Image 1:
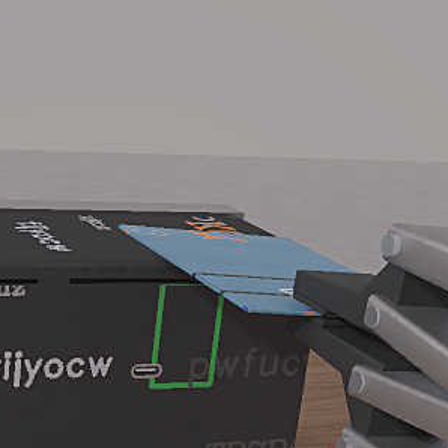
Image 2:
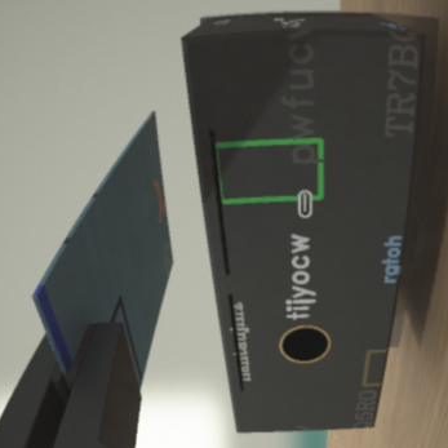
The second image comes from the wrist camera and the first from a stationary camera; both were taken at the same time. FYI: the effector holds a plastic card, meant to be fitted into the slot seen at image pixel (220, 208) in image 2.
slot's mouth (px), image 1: (156, 281)
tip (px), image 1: (204, 232)
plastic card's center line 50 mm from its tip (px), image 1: (282, 276)
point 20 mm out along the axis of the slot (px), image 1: (183, 300)
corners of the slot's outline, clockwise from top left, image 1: (73, 279), (236, 279), (235, 283), (72, 284)
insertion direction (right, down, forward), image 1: [-0.35, -0.36, 0.87]
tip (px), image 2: (163, 191)
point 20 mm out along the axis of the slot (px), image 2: (214, 238)
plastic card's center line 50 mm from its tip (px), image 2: (124, 289)
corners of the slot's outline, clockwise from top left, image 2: (209, 133), (213, 133), (229, 272), (225, 272)
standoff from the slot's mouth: 6.6 mm
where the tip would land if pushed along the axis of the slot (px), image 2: (166, 183)
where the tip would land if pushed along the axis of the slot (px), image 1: (195, 227)
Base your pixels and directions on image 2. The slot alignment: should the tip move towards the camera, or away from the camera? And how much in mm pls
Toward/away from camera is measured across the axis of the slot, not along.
away, 3.6 mm
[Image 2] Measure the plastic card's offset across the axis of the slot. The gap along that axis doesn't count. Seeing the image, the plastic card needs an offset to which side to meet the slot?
The right
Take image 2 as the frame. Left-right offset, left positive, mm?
19.2 mm
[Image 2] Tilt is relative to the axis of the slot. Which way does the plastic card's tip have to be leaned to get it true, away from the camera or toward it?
Away
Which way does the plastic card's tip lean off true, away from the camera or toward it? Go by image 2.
Toward
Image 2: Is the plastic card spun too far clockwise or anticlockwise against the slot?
clockwise
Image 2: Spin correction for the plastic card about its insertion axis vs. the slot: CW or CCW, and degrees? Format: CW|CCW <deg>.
CCW 3
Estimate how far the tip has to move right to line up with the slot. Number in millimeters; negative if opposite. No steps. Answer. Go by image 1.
-12.2
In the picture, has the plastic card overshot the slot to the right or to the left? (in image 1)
It has overshot to the right.
